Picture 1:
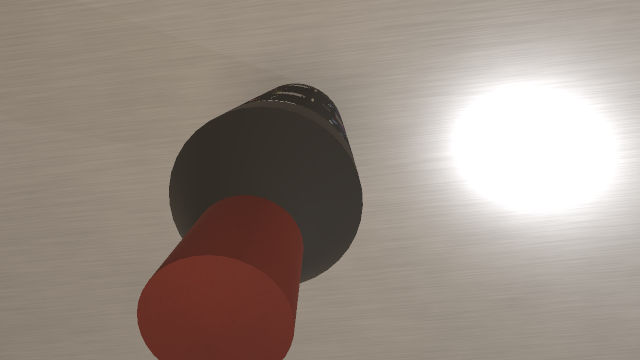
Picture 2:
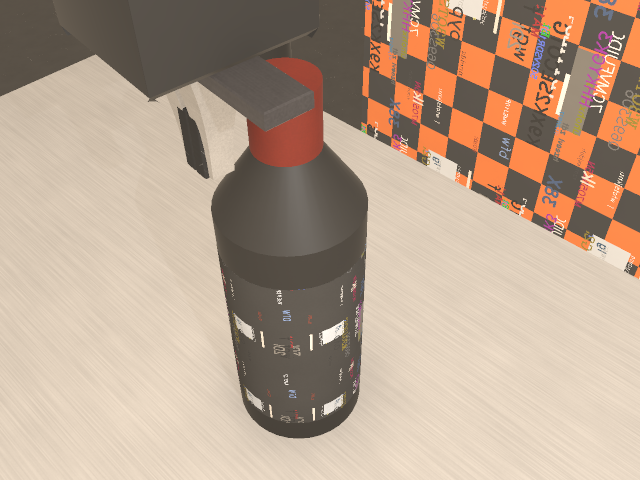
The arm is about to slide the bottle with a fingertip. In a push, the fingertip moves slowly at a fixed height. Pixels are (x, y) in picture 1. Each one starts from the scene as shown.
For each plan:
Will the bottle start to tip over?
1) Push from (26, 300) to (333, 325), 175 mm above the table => Yes
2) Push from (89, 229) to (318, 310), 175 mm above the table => Yes
